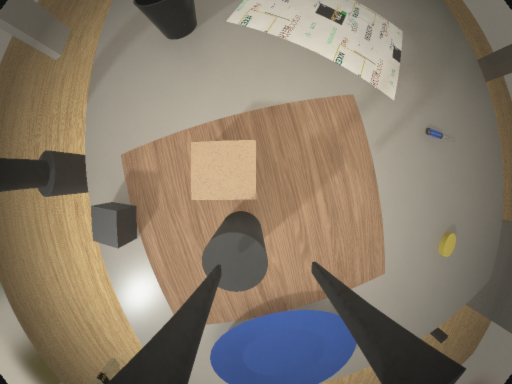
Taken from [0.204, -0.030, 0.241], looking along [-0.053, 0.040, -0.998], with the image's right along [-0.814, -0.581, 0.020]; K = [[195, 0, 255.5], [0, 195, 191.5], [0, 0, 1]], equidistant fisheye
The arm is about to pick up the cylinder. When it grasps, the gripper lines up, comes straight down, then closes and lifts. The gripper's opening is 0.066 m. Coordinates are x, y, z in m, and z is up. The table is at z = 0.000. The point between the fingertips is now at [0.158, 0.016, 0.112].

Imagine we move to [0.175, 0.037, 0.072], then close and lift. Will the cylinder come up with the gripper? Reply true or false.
true

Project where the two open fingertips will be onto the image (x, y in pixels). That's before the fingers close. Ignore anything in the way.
[200, 256] and [270, 256]

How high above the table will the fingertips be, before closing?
0.072 m
